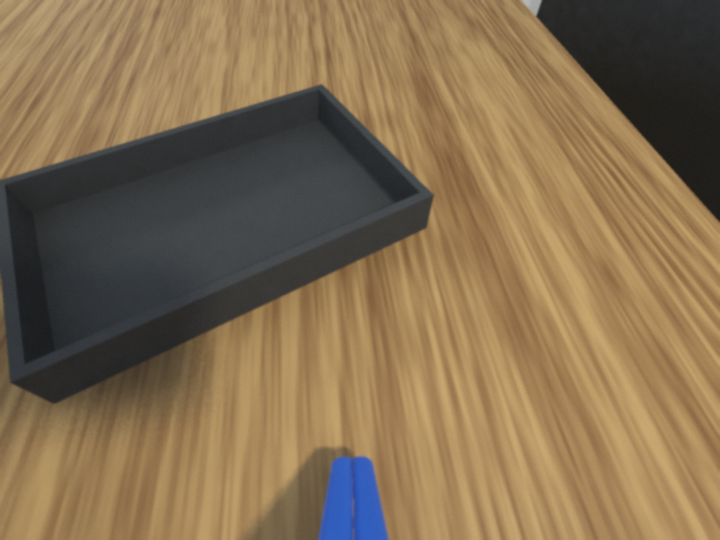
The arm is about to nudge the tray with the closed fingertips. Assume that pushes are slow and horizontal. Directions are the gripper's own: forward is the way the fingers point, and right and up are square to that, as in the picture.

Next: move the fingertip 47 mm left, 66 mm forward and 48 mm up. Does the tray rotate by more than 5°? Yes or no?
No
